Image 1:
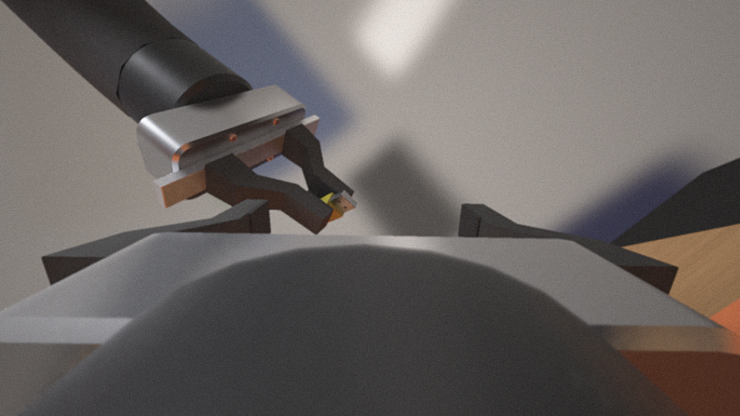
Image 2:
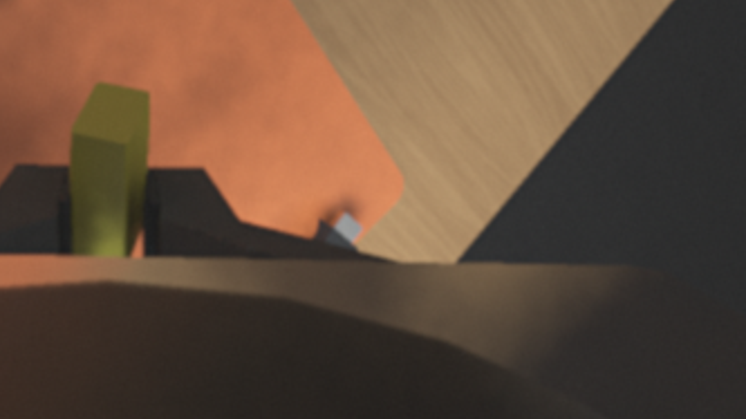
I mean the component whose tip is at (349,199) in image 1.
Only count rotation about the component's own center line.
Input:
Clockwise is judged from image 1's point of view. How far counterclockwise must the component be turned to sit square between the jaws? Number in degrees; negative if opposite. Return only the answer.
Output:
-17
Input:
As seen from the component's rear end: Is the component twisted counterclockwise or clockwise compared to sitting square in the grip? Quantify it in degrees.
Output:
17° clockwise
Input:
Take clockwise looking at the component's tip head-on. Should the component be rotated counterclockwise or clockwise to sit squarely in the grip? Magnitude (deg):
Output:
17° clockwise
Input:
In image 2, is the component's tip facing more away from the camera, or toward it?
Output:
away
